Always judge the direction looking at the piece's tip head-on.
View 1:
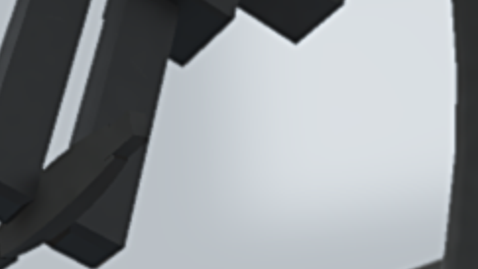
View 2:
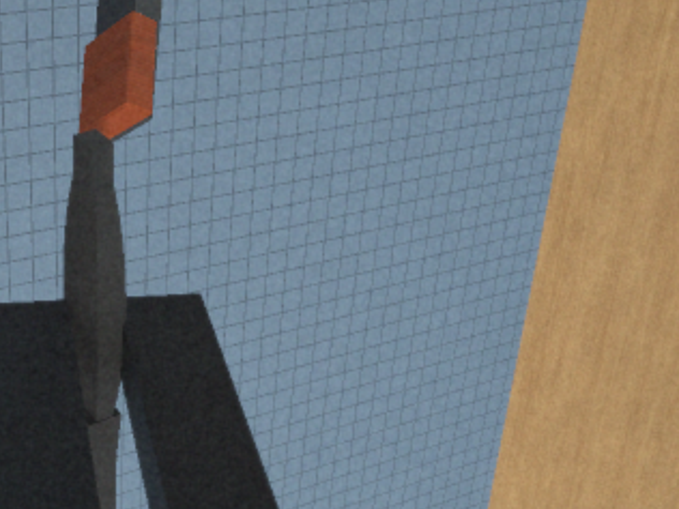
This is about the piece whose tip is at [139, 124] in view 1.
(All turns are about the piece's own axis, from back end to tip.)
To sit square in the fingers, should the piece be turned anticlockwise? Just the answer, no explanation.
no
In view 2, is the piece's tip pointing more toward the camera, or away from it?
toward
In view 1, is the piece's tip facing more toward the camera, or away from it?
toward
